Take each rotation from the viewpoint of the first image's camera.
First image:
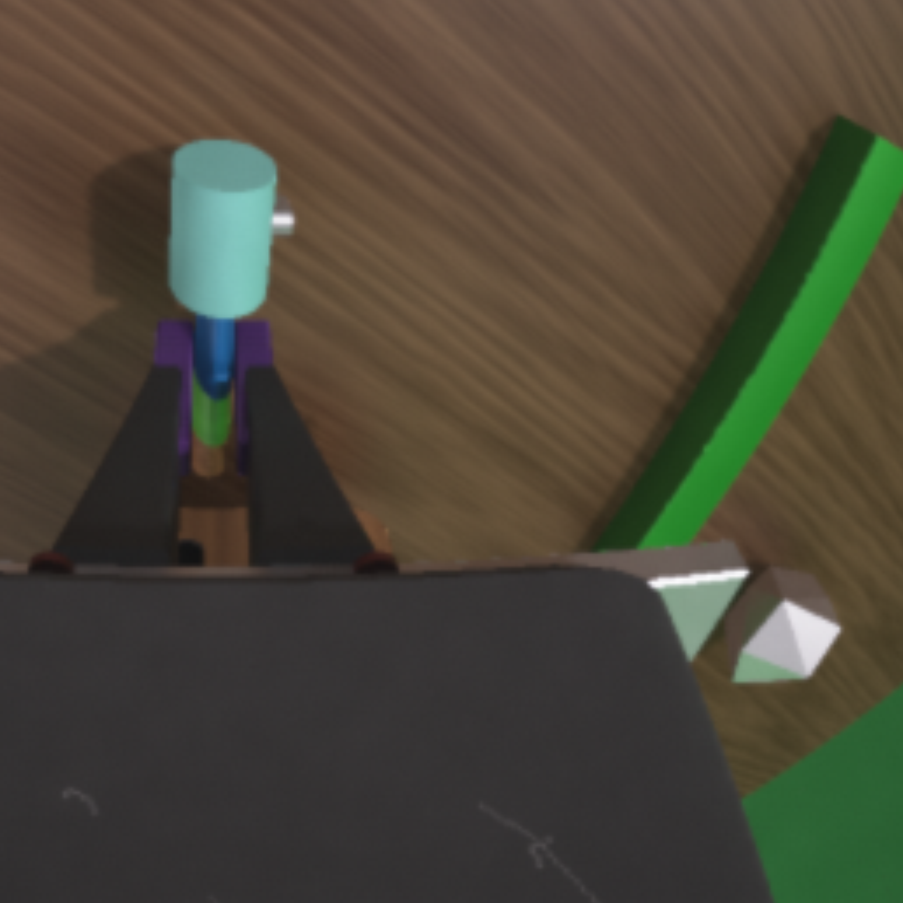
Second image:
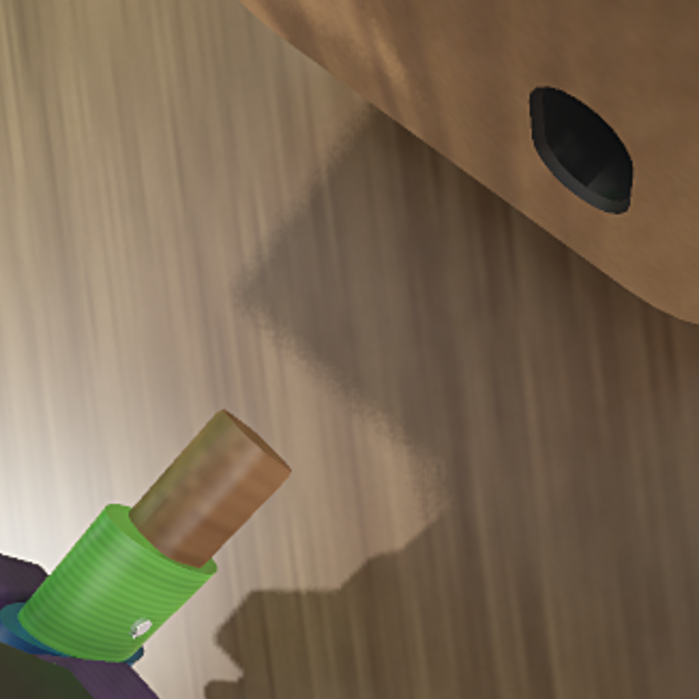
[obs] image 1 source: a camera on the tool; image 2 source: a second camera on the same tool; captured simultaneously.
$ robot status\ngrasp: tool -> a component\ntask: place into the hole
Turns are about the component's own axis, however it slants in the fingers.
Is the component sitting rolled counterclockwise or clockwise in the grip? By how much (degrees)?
5° counterclockwise
